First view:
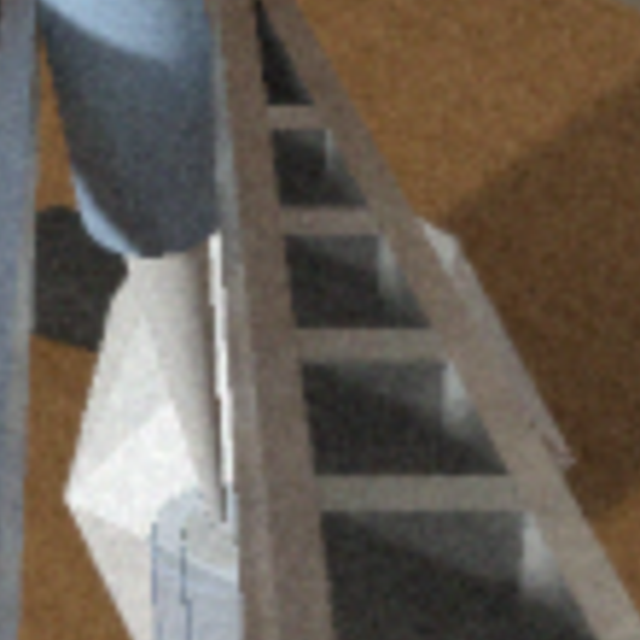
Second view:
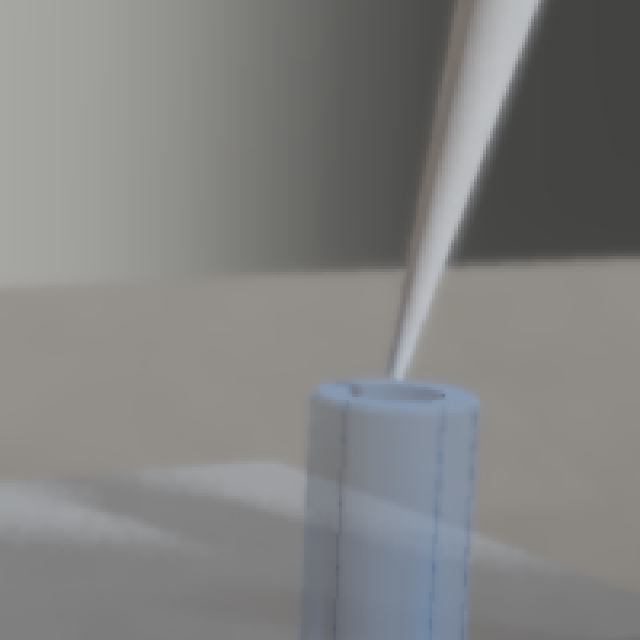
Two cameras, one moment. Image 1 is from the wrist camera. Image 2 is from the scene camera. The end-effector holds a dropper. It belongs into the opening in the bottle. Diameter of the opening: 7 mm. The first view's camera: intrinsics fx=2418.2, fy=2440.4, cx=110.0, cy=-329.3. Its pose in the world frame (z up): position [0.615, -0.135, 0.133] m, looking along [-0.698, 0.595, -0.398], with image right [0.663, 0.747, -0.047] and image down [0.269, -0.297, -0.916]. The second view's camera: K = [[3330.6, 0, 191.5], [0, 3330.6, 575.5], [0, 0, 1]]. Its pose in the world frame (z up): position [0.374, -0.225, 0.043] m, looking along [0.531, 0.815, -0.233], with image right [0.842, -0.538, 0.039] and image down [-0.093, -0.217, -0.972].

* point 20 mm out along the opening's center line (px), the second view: [410, 107]
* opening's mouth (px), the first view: [227, 532]
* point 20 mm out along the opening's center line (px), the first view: [220, 314]
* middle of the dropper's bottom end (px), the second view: [394, 375]
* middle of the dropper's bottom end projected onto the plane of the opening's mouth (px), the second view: [393, 394]

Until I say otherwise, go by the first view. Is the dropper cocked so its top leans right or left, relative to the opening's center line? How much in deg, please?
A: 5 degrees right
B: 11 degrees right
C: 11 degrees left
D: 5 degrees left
D

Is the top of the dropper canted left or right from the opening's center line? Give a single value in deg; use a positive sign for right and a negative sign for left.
-5
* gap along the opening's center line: 1.4 mm
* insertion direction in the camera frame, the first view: [0.05, 0.92, 0.40]

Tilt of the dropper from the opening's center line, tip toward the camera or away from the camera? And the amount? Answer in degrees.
12 degrees away

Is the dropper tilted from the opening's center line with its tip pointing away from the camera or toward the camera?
away
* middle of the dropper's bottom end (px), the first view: [218, 518]
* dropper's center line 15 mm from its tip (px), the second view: [450, 171]

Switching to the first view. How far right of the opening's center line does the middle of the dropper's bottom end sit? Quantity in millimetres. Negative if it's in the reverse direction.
-0.6
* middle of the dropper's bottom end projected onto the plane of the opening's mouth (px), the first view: [219, 532]
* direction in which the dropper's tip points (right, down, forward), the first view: [0.14, 0.80, 0.58]
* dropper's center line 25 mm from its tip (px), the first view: [177, 298]
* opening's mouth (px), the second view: [395, 393]
